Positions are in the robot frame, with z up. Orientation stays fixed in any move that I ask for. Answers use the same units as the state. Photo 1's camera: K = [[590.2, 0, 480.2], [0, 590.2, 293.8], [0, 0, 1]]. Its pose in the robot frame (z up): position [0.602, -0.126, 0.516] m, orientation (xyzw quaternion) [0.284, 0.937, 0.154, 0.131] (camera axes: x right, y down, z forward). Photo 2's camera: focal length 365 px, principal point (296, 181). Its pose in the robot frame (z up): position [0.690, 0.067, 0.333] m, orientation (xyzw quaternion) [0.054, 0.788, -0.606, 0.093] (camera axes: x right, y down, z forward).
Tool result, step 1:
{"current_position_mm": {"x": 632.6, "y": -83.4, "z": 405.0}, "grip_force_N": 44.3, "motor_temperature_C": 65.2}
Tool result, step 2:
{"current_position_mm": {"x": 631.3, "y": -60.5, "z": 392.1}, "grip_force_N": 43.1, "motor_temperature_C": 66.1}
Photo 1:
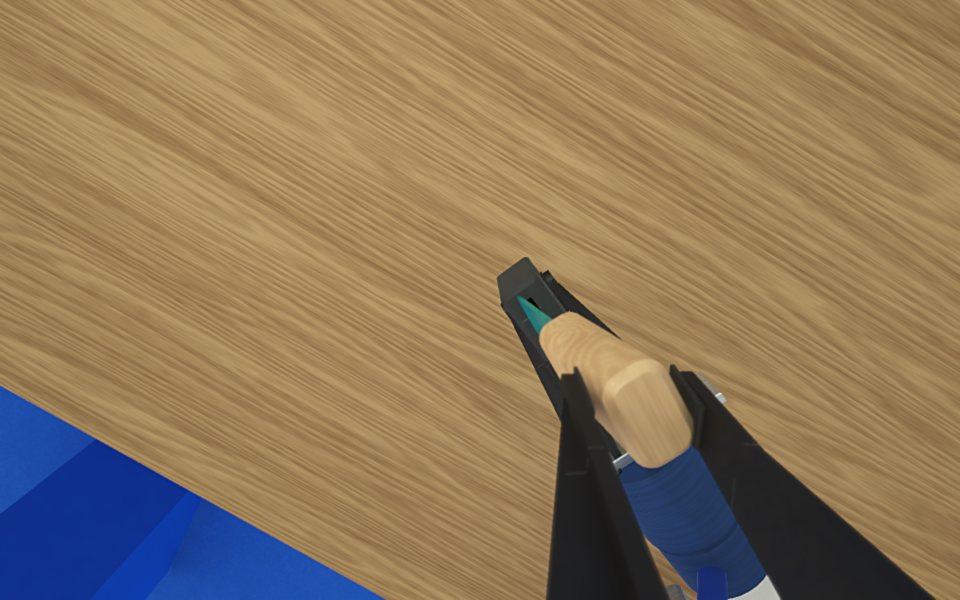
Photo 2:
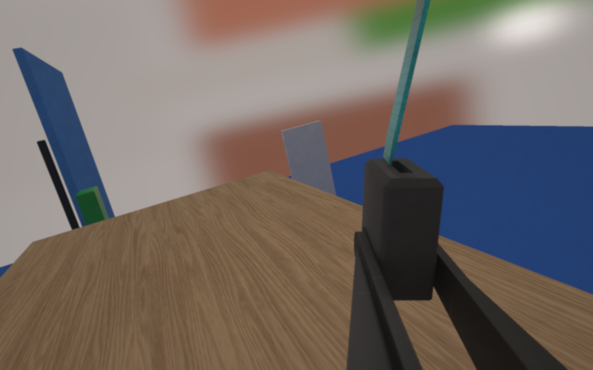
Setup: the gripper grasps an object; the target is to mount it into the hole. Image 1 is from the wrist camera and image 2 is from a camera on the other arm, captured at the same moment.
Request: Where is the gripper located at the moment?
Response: {"x": 631.3, "y": -60.5, "z": 392.1}
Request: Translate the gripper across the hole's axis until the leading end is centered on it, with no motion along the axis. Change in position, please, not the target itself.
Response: {"x": -3.0, "y": 5.1, "z": -0.6}
